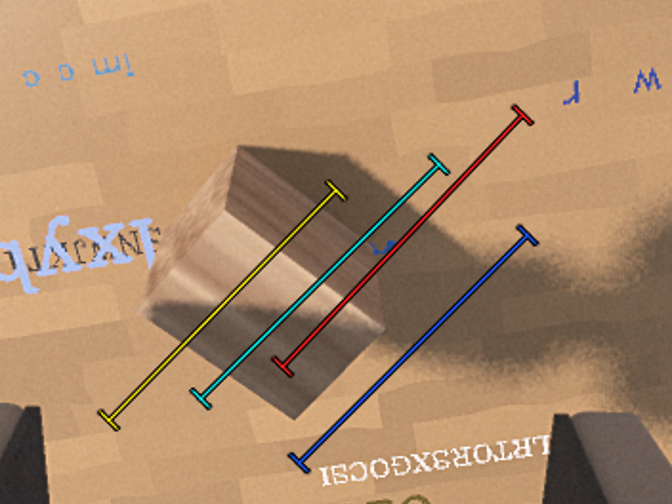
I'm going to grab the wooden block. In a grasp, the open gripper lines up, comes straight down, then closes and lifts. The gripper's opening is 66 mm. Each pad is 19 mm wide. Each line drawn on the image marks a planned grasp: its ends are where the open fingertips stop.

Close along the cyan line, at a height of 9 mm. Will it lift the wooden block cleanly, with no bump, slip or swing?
Yes.
